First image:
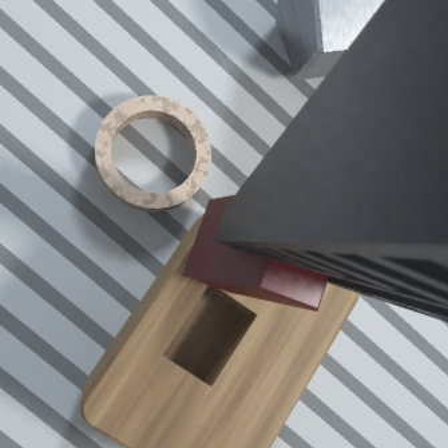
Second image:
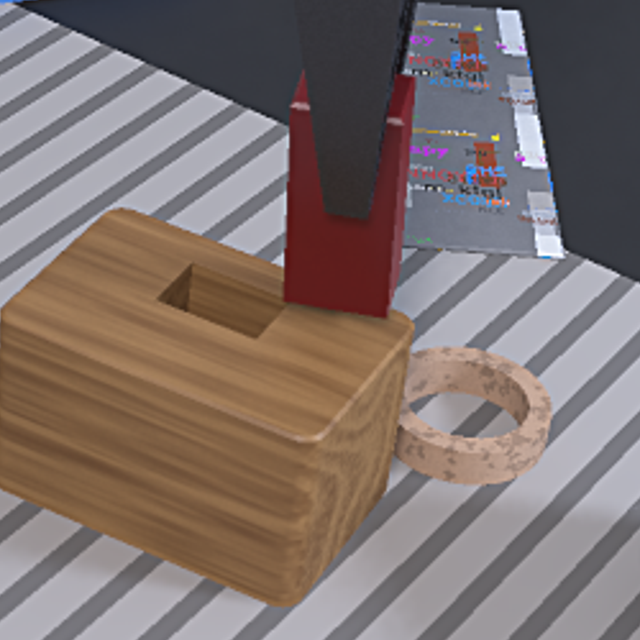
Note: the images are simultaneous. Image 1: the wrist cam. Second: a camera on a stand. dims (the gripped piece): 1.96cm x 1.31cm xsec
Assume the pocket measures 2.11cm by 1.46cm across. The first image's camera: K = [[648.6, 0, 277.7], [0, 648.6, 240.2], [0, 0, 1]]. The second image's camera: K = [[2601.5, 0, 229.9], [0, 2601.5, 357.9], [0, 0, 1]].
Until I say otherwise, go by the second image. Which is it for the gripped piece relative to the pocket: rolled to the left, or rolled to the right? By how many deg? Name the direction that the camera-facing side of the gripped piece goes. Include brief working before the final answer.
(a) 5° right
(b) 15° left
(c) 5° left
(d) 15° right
Across its tip, its midline runs from [293, 280] to [390, 296]
Matched to the pocket, that would run from [297, 272] to [386, 305]
So it's rolled about 15° to the right
Answer: d

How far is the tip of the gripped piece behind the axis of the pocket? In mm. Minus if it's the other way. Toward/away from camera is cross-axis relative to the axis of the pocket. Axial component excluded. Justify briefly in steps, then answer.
Tip at [341, 288], pocket at [223, 300]
Gap along the axis ≈ 4.1 mm
Pushed straight in, it lands at [339, 306]
Its miss has a component of 9.2 px away from the viewer
Scale that way ≈ 3.14 px/mm
Offset = 9.2 / 3.14 = 2.9 mm
Answer: 2.9

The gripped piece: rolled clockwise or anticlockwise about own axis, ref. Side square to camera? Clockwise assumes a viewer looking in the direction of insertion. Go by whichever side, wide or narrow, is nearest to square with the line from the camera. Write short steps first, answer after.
Across its tip, its midline runs from [293, 280] to [390, 296]
Square to the camera, that would run from [292, 285] to [391, 291]
So it's rolled about 9° clockwise
Answer: Clockwise

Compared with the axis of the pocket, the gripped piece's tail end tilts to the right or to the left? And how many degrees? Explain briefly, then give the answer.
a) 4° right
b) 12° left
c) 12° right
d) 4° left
Tip at [341, 288]
10 mm back along its center line: [344, 249]
If it were straight, that would be at [348, 244]
The difference has a component of 3.7 px to the left
At about 5.48 px/mm, that's 3.7 / 5.48 = 0.7 mm
Its tail end leans asin(0.7 / 10) = 4° that way, so its tip points to the right
Answer: d

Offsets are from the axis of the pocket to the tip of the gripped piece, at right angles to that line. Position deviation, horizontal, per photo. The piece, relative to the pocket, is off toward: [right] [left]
Right

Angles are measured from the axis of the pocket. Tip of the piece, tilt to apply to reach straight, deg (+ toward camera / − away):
9°

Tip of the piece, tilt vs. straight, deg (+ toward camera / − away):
-9°
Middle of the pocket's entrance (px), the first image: [210, 334]
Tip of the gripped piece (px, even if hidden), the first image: [219, 246]
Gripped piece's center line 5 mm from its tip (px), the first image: [226, 246]
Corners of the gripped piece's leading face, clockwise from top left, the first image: [209, 203], [252, 220], [228, 289], [184, 273]
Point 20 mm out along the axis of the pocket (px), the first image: [227, 338]
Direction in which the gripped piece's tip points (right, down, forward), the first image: [-0.40, 0.00, 0.91]
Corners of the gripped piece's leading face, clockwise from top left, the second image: [300, 259], [396, 275], [384, 318], [286, 302]
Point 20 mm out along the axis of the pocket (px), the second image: [234, 211]
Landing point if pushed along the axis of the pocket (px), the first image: [216, 248]
